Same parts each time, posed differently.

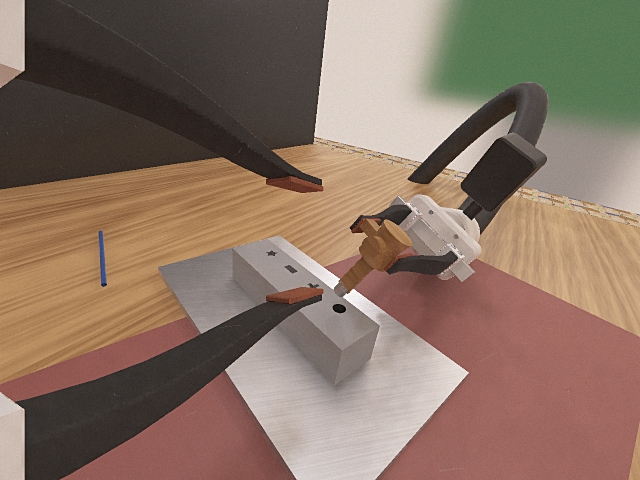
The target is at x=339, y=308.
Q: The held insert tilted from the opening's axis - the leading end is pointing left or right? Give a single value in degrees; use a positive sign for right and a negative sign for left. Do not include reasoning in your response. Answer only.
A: -29
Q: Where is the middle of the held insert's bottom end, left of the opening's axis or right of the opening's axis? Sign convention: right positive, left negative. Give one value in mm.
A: -2.7
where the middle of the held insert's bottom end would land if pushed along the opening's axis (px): x=336, y=304

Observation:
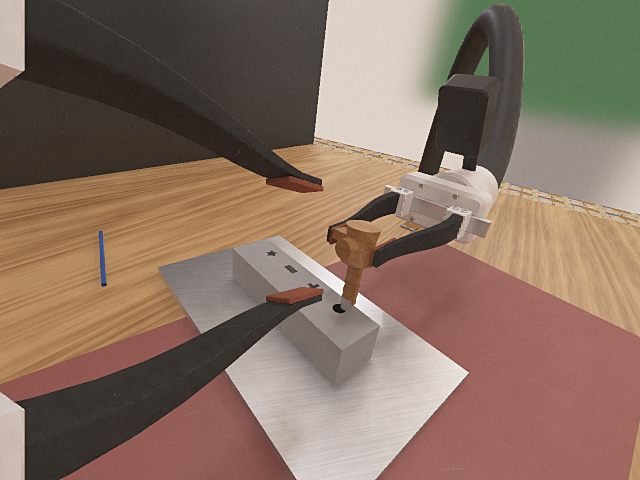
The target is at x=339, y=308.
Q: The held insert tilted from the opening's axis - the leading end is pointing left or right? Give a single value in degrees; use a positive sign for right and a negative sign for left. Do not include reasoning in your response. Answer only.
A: 0
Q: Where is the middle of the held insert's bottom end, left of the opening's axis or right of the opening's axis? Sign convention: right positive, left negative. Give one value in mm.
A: 5.3
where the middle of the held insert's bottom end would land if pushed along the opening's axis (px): x=345, y=311

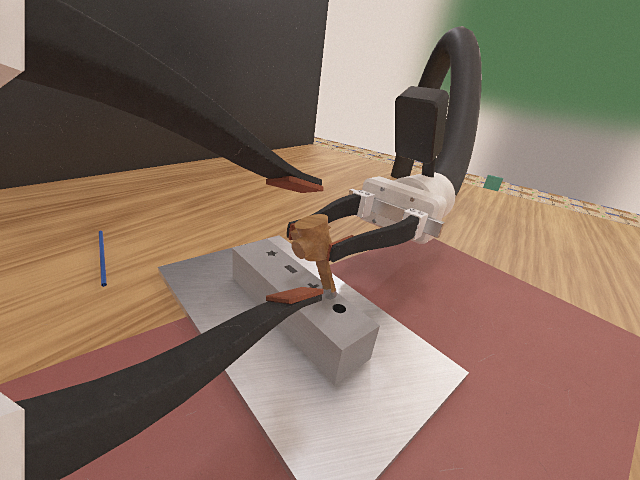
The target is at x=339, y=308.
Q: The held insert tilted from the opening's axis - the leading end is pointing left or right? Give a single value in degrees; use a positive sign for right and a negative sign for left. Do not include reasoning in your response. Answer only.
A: 20
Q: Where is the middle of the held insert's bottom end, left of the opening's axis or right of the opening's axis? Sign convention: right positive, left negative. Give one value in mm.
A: -7.8
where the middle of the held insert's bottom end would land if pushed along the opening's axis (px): x=330, y=297

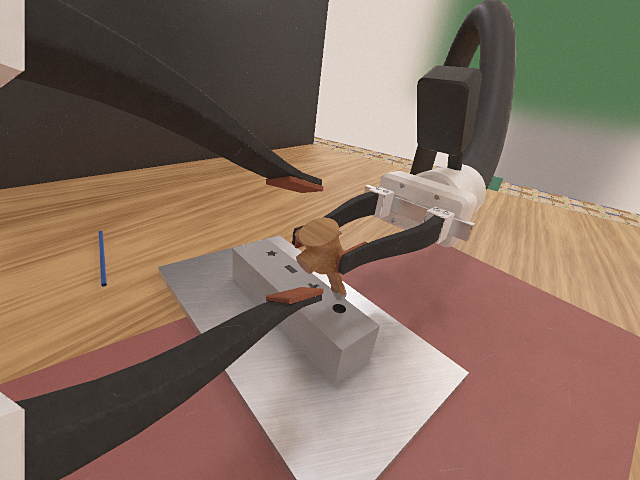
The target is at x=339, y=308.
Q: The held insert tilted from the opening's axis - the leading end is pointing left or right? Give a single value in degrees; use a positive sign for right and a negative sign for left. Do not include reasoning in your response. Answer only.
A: 17
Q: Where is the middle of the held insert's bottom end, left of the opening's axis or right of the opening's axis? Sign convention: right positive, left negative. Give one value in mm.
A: -1.2
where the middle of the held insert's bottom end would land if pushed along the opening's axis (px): x=337, y=309

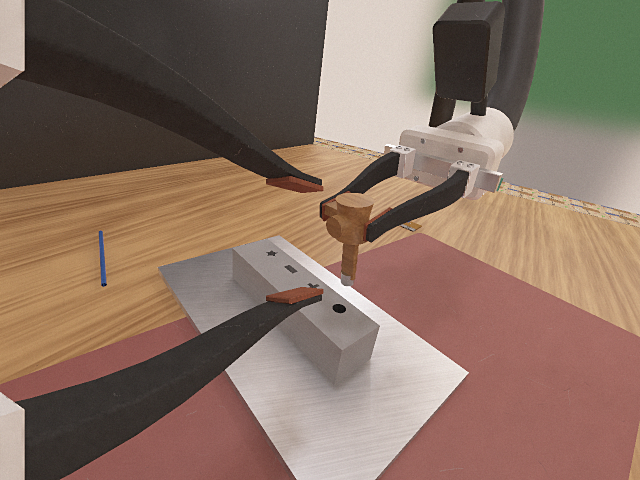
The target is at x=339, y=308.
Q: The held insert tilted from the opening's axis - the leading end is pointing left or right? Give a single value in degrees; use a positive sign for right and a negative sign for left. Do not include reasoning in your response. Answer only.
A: 5
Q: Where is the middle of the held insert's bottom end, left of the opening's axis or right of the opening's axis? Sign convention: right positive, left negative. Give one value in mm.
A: 2.1
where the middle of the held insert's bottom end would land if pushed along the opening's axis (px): x=342, y=306

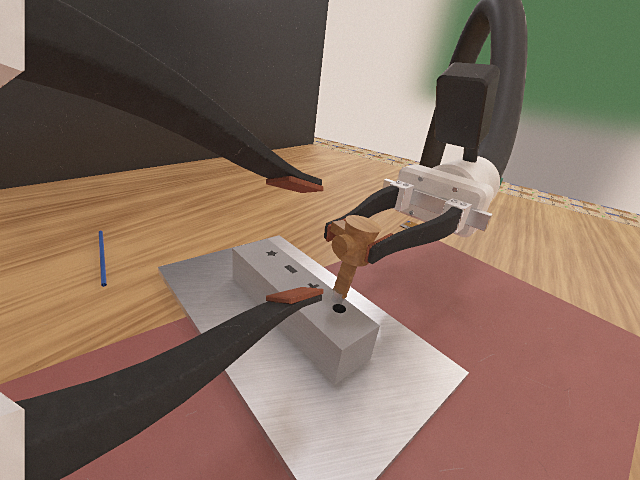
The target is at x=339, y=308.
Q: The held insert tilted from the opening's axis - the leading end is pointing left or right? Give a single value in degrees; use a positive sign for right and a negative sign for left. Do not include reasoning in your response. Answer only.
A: -7
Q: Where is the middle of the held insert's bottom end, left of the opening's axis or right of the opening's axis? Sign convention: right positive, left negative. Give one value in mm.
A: -2.6
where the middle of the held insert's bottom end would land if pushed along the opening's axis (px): x=335, y=307

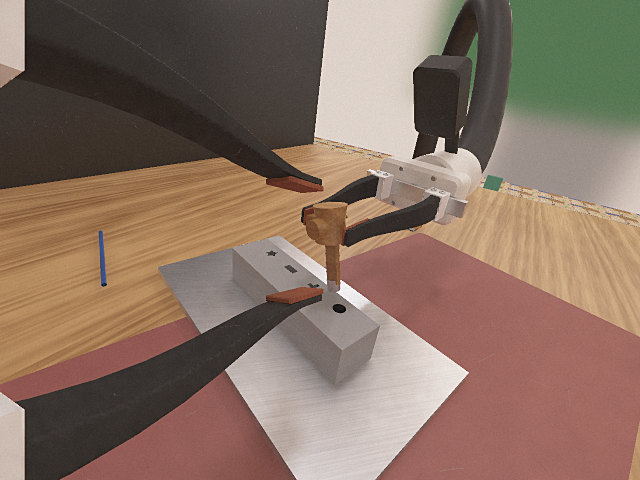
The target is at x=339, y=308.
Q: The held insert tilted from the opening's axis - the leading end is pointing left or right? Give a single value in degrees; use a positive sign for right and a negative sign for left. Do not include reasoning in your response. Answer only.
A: 11
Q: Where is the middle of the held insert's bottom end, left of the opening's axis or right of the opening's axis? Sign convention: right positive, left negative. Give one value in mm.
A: -6.4
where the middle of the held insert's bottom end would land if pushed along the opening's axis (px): x=331, y=302

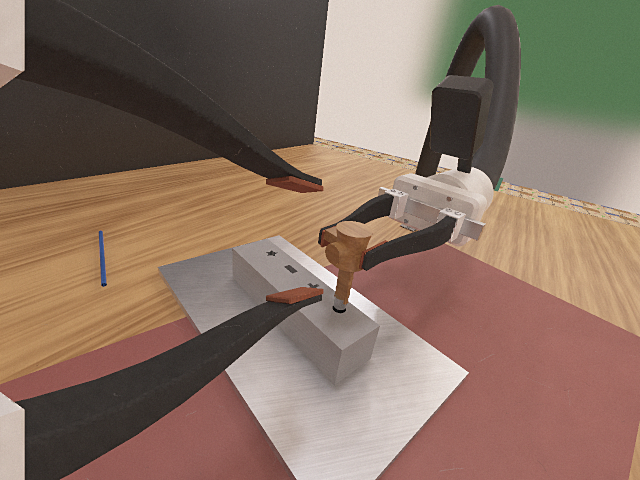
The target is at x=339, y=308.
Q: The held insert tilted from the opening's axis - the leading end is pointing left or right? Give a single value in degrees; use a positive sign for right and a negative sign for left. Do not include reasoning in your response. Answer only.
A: 0
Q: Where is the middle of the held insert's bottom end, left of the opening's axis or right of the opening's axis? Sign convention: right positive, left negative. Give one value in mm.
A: 0.0
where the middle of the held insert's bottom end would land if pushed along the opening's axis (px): x=339, y=308
